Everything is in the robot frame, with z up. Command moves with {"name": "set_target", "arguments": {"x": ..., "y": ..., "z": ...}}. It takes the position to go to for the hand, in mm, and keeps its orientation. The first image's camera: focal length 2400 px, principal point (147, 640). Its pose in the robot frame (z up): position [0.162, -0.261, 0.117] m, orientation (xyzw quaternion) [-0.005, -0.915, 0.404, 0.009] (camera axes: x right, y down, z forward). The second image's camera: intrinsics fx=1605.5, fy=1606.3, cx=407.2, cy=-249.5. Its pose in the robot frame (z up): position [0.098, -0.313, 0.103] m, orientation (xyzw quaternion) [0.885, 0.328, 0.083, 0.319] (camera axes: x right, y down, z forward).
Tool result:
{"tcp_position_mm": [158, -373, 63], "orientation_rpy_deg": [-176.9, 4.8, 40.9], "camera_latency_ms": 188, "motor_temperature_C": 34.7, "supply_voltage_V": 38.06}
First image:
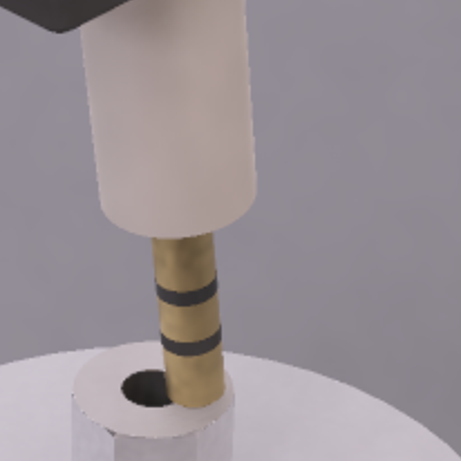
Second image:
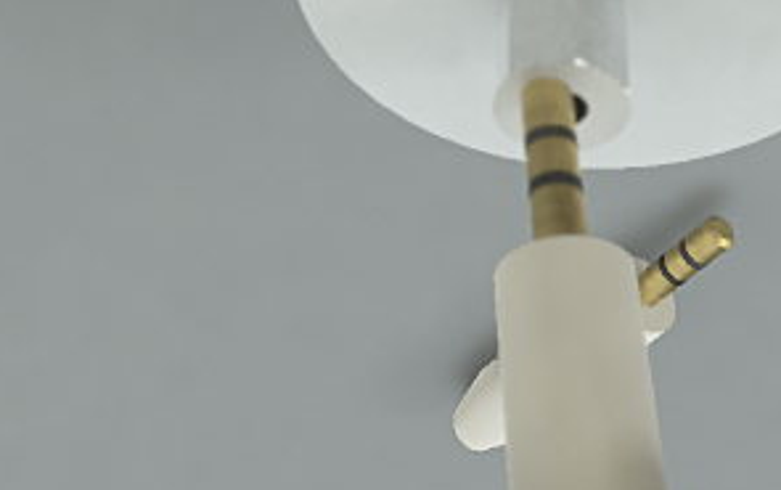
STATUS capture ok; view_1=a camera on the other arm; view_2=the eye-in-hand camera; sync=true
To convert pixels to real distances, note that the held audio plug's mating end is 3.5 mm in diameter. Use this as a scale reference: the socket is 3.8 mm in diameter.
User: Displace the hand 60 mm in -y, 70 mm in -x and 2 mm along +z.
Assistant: {"name": "set_target", "arguments": {"x": 88, "y": -433, "z": 65}}
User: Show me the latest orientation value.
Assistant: [-176.9, 4.8, 40.9]
